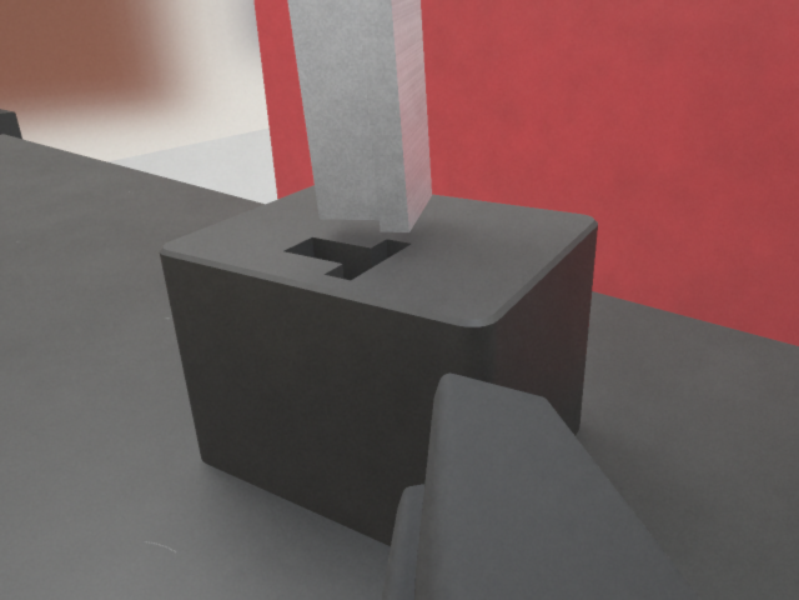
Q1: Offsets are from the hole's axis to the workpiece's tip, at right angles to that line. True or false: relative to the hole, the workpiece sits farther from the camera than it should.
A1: True
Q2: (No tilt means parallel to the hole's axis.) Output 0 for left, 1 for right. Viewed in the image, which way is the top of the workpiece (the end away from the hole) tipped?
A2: 0
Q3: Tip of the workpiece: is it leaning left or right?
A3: Right.
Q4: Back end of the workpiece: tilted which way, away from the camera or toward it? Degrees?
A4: Toward the camera, 3°
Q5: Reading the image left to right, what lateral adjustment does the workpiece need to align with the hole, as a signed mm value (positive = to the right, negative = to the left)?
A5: -9.2 mm
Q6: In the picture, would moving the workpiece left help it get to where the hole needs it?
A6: Yes
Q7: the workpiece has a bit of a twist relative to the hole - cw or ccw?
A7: ccw
